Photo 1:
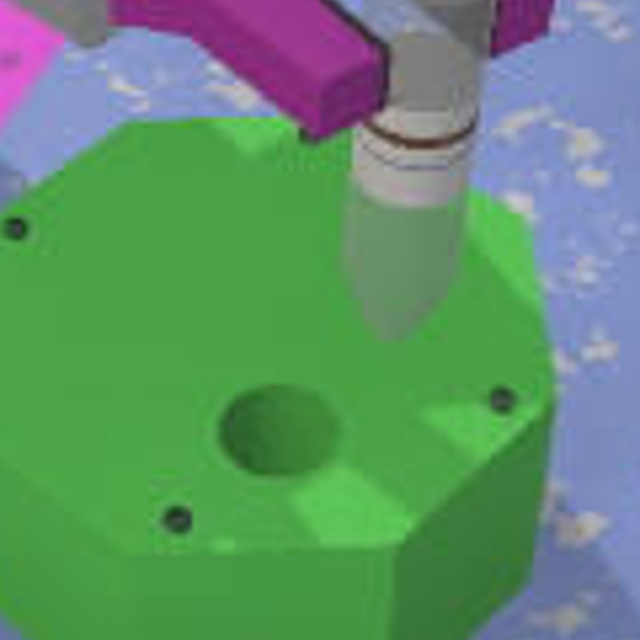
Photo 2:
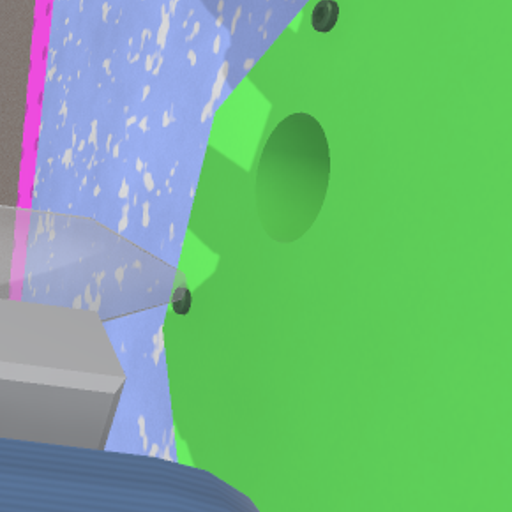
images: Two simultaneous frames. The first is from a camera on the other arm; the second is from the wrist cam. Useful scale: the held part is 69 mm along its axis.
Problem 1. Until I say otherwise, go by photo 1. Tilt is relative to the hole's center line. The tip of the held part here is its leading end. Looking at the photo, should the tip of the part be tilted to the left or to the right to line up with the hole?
To the right.
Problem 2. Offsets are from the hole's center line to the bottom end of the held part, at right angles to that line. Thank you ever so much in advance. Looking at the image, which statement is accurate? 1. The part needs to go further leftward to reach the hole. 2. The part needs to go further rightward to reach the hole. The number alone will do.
1
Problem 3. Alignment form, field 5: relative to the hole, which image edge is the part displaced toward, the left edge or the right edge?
Right edge
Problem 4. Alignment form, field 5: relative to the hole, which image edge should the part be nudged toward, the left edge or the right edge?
Left edge
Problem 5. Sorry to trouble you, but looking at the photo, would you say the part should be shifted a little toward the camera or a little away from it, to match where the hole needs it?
toward
